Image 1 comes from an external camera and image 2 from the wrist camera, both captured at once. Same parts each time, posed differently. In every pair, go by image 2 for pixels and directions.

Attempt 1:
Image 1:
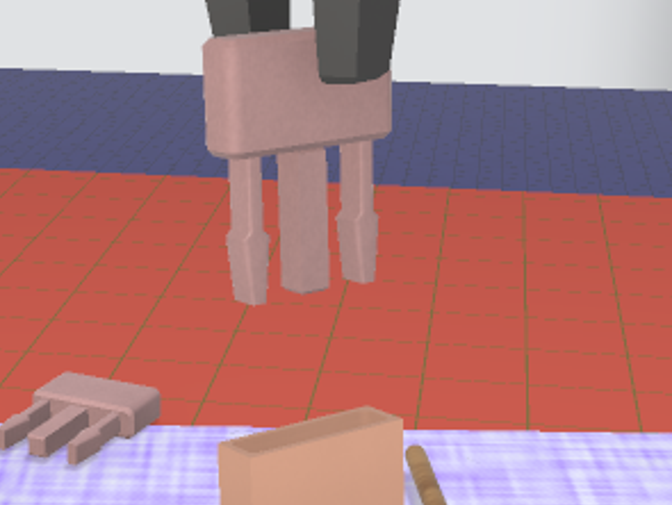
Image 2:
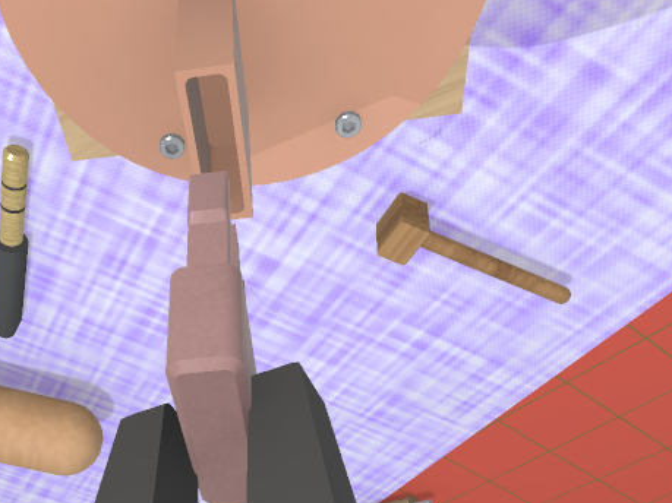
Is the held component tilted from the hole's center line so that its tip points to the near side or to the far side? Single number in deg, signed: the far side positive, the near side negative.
0

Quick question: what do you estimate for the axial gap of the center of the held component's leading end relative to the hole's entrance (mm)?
21 mm

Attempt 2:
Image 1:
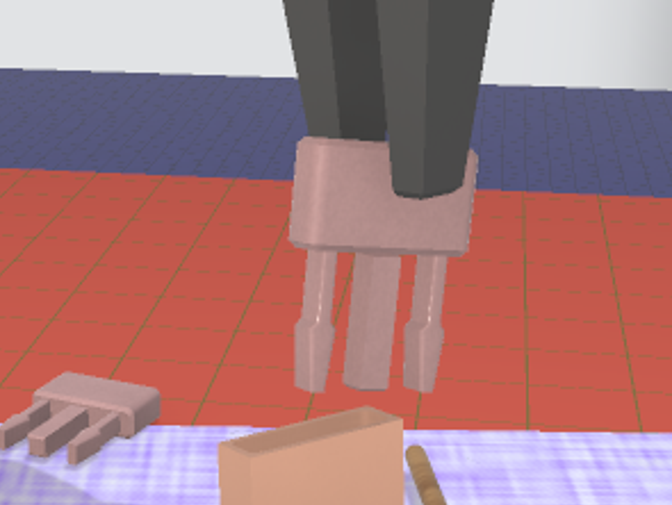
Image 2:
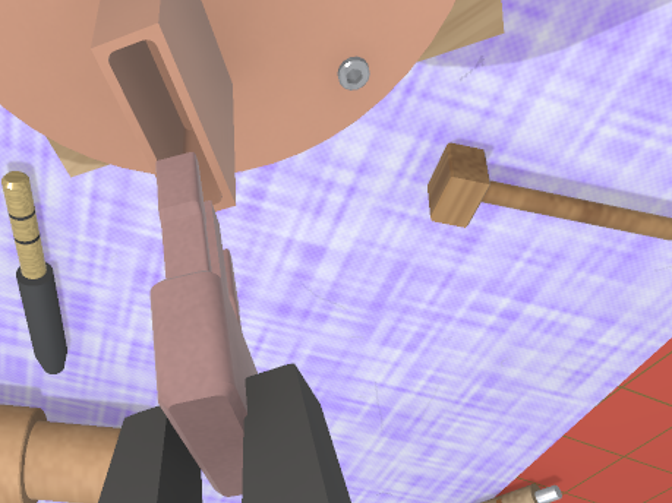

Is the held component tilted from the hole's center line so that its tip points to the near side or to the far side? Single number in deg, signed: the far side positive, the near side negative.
-8

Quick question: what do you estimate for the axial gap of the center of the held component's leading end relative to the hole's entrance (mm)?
4 mm

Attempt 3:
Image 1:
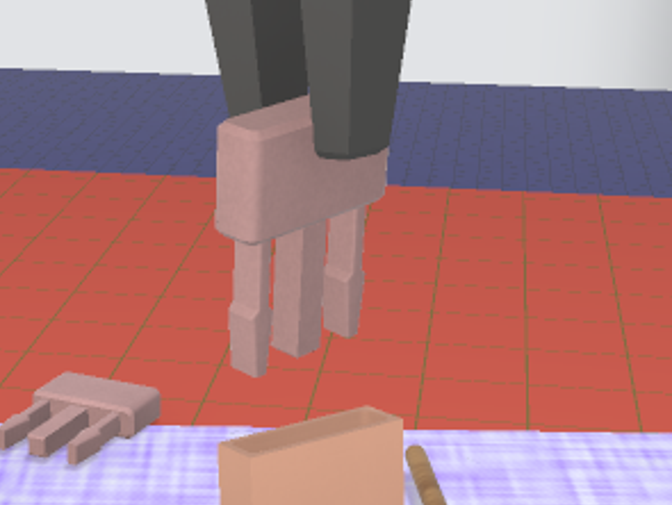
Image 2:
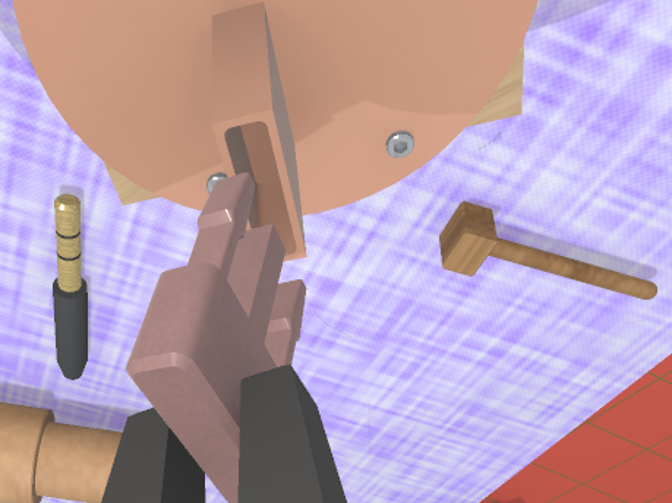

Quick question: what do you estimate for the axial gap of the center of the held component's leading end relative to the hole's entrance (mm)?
13 mm
